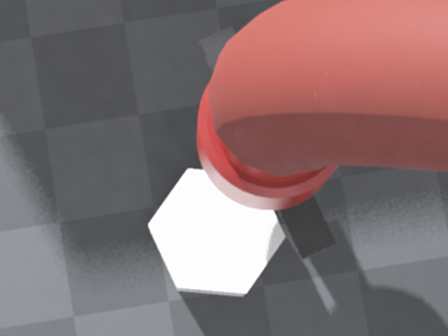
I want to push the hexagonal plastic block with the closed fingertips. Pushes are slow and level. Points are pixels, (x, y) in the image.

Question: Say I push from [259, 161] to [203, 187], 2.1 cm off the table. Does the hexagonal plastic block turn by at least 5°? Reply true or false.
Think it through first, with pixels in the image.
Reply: In the image, it goes mostly left.
The center of mass is at [215, 234].
The push's line passes above the center of mass.
Pushing left, above the center of mass, turns it counterclockwise.
Answer: true
